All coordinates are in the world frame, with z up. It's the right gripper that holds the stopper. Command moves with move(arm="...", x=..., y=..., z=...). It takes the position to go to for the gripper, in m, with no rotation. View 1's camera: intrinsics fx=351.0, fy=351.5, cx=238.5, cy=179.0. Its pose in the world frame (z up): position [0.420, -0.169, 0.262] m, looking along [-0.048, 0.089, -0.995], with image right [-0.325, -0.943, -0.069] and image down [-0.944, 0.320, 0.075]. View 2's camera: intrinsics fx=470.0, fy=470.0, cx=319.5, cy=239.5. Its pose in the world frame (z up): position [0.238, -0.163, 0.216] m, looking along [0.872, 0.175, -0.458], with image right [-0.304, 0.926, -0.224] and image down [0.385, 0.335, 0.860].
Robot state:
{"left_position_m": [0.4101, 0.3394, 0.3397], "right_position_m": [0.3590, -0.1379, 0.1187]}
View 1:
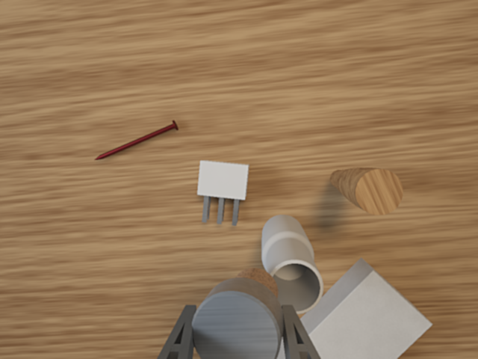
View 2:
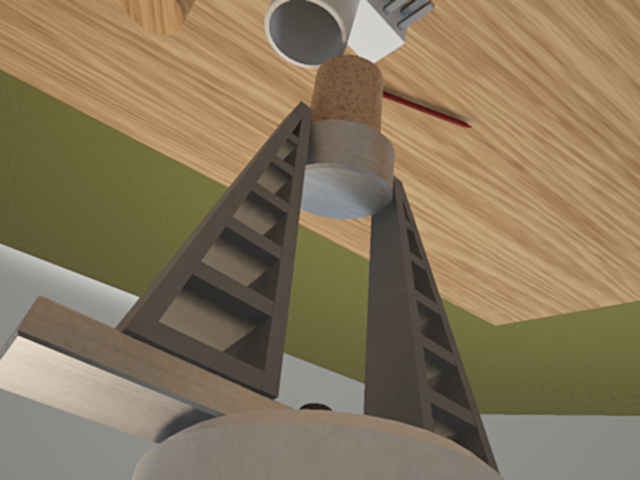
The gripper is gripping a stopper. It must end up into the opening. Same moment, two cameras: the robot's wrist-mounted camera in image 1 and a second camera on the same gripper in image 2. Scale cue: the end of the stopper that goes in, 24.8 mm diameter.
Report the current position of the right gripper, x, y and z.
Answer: [0.3590, -0.1379, 0.1187]

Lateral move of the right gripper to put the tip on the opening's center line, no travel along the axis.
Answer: move(arm="right", x=0.3527, y=-0.1574, z=0.1187)
